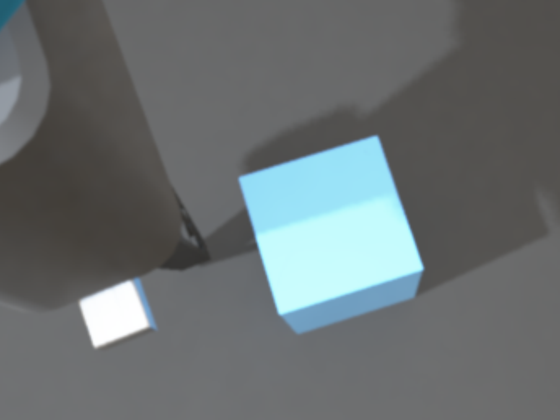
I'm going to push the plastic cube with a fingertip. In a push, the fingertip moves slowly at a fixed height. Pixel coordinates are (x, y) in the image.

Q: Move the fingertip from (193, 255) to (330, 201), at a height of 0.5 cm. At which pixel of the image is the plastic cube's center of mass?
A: (334, 242)

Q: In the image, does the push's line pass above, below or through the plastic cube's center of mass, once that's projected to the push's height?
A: Above it

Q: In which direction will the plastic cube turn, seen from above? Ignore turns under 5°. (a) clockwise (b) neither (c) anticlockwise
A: a
